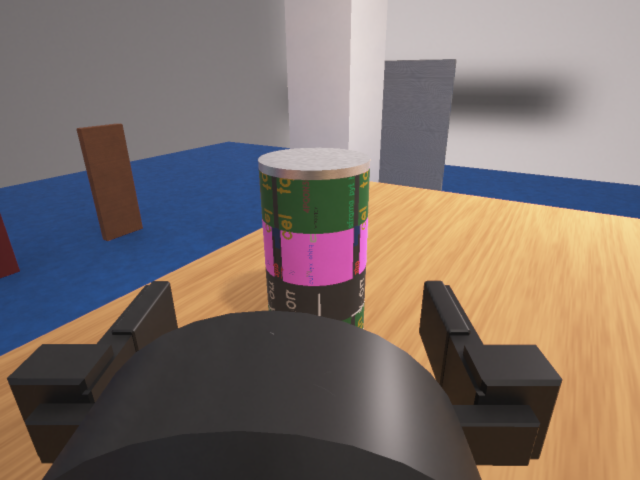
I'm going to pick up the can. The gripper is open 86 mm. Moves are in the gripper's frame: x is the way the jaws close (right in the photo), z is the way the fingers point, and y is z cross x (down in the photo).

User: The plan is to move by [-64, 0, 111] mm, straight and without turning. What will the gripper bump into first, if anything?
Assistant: The can

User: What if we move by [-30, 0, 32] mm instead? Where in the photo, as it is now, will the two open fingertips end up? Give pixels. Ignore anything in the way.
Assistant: [131, 266] and [333, 266]

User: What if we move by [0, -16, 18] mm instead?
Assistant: [185, 243] and [414, 243]

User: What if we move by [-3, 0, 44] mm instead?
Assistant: [201, 254] and [391, 253]

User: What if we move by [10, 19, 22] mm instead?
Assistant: [224, 318] and [429, 318]

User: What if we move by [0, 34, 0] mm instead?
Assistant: [188, 382] and [412, 383]

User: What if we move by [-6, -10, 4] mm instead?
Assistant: [156, 278] and [403, 277]

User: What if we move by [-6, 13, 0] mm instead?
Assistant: [162, 337] and [399, 337]

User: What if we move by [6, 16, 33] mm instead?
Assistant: [218, 297] and [414, 297]
